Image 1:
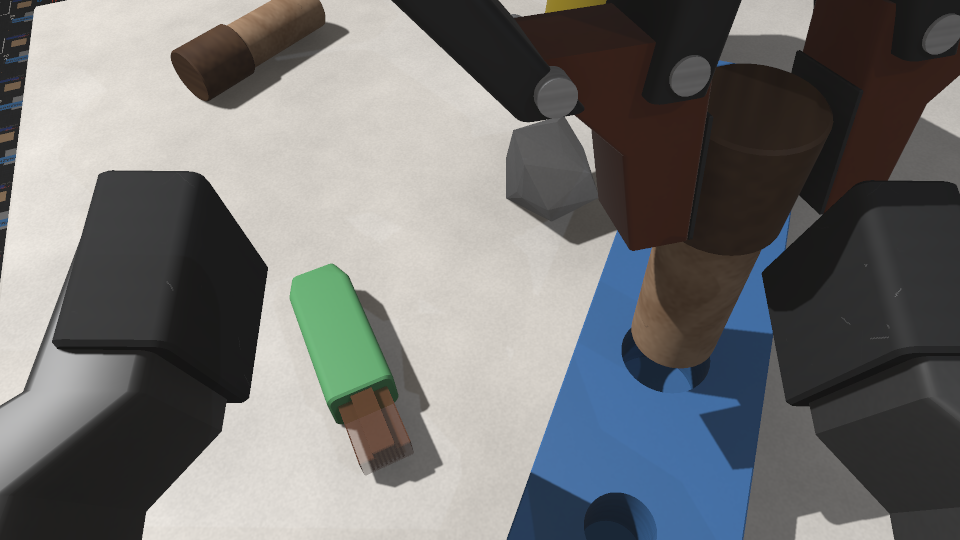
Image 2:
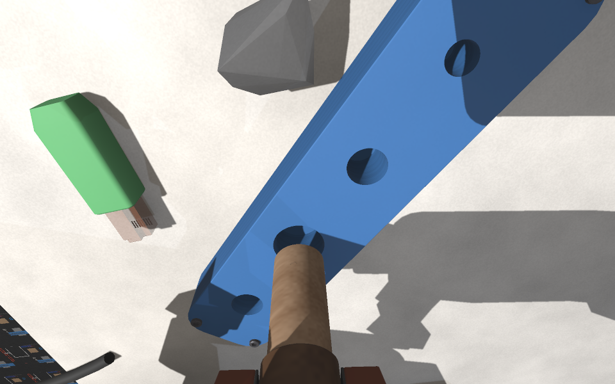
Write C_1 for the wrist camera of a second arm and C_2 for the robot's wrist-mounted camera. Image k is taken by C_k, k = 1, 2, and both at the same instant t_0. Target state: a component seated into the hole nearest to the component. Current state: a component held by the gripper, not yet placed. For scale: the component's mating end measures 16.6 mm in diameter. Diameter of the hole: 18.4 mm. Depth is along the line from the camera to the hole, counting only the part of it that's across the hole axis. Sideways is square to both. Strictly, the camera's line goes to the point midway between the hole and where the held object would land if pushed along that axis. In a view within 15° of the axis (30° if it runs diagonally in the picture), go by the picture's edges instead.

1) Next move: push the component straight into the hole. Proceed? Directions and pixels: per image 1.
Yes. It's lined up and straight, so guide it straight in.
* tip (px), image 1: (673, 332)
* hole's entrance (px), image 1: (665, 353)
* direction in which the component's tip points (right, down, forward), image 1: [0.04, 0.62, 0.79]
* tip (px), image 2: (299, 262)
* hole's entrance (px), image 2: (298, 245)
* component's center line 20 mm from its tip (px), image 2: (299, 312)
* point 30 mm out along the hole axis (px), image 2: (299, 317)
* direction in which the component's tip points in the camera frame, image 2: [-0.03, -0.55, 0.84]
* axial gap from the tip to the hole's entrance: 8.5 mm
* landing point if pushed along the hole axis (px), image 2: (298, 245)
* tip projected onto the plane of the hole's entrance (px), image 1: (665, 353)
